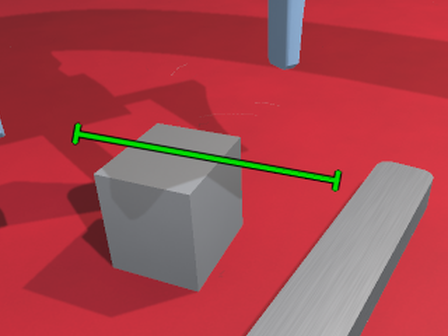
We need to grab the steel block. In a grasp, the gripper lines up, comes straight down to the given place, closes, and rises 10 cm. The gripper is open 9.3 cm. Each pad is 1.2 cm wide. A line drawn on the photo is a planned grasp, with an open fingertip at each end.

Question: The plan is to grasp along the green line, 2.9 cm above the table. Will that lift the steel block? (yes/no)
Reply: yes
